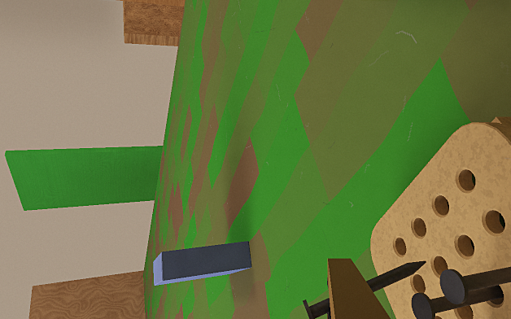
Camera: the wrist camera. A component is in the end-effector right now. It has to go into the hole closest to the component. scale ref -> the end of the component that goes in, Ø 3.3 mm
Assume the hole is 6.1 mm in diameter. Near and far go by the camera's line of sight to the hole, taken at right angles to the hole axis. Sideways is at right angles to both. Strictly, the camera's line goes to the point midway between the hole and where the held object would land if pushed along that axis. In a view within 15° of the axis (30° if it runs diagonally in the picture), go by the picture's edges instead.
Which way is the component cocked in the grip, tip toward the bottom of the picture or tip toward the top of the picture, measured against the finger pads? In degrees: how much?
Up, 21 degrees
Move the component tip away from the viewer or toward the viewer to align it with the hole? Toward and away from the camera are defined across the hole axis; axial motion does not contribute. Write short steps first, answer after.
Tip at (425, 261), hole at (464, 245)
Gap along the axis ≈ 12.7 mm
Pushed straight in, it lands at (460, 255)
Its miss has a component of 6.4 px away from the viewer
Scale that way ≈ 2.55 px/mm
Offset = 6.4 / 2.55 = 2.5 mm
So: Toward
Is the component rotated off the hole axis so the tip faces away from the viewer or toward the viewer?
Toward
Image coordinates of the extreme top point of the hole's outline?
(460, 235)
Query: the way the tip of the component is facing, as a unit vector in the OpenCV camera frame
[0.93, -0.36, 0.11]
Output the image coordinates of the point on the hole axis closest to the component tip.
(429, 251)
